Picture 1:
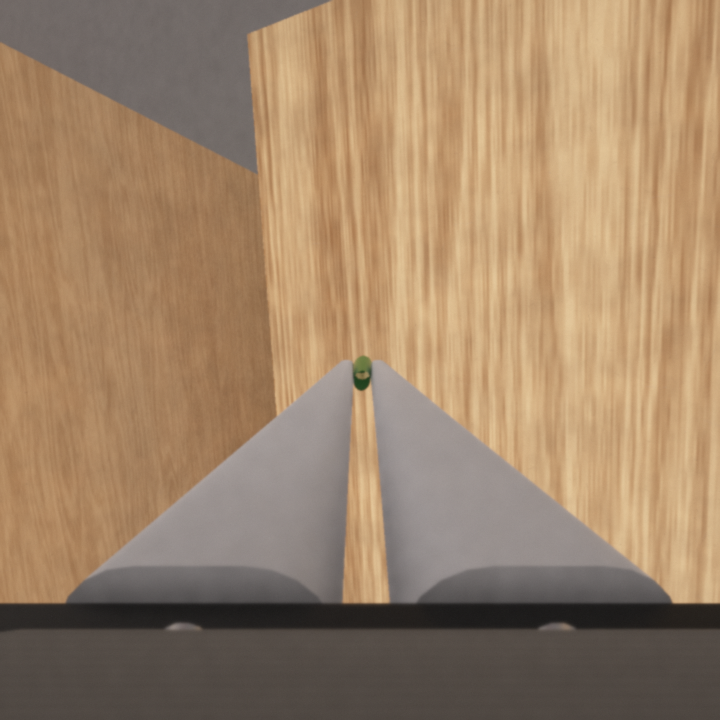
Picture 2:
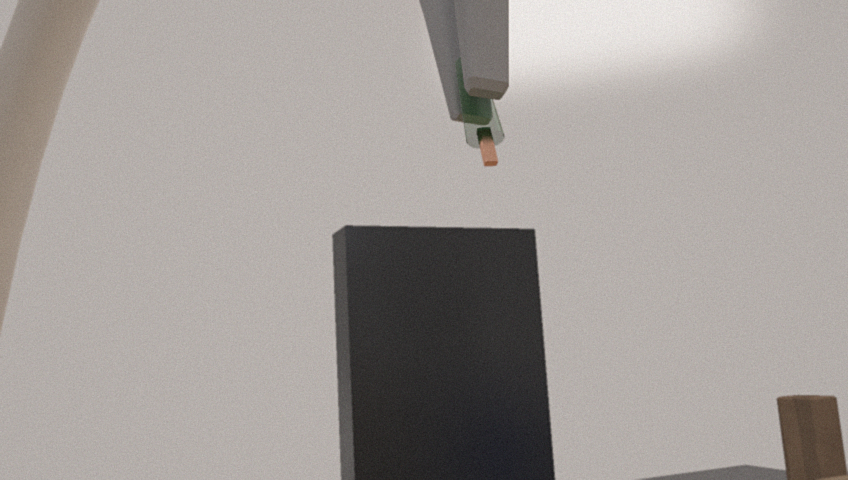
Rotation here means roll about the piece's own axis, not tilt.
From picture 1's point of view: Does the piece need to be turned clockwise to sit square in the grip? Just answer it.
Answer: no
